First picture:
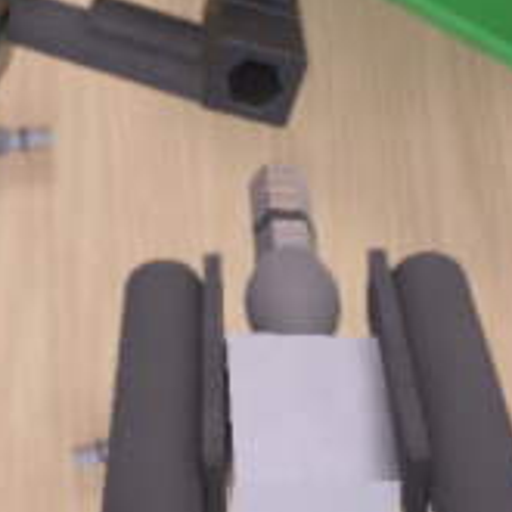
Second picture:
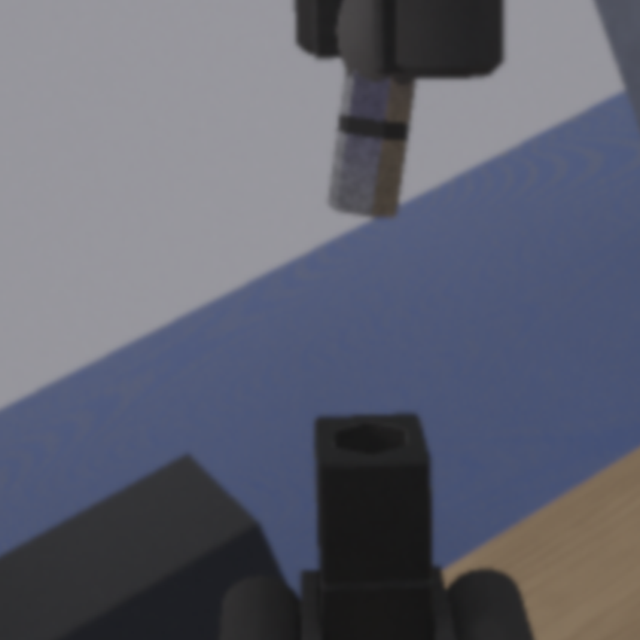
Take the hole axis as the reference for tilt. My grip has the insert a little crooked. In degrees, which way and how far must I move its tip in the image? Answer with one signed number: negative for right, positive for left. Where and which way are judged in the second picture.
-9.1°
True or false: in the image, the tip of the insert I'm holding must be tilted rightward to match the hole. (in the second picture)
True
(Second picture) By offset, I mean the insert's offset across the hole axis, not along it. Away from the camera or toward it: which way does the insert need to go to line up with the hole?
toward
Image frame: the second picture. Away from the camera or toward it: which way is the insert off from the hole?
away
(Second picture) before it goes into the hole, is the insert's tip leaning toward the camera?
yes
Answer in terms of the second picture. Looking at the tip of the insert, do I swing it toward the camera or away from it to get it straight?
Away
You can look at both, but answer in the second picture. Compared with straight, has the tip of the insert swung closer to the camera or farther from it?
closer
